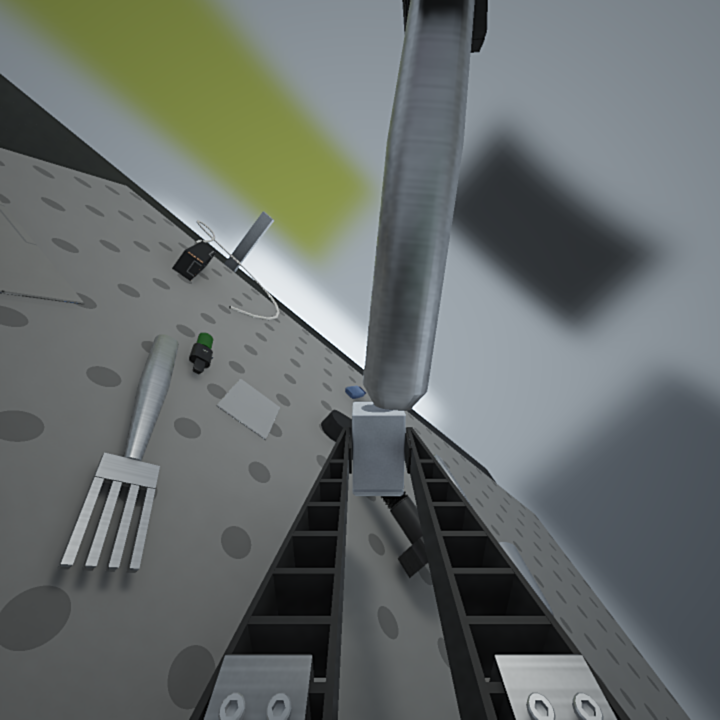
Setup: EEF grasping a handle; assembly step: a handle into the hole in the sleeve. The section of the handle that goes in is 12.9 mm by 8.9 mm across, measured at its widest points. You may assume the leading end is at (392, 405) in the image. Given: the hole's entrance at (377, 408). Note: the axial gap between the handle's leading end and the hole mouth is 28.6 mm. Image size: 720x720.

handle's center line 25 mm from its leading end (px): (408, 277)
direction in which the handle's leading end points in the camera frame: [-0.09, 0.97, 0.21]
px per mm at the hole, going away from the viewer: 0.7
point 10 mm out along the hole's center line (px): (378, 387)
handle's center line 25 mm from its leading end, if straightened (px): (394, 276)
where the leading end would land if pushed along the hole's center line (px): (390, 532)
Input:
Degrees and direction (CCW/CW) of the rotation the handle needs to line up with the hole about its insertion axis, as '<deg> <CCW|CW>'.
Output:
4 CCW
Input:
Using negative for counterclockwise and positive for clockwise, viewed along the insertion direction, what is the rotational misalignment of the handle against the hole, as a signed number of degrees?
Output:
+4°
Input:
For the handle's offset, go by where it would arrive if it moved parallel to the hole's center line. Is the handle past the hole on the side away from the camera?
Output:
No
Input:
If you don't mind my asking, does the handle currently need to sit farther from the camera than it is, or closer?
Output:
farther
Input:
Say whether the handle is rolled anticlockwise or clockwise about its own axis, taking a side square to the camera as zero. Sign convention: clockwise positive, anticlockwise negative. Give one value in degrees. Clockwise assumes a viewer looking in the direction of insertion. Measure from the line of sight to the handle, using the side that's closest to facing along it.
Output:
-4
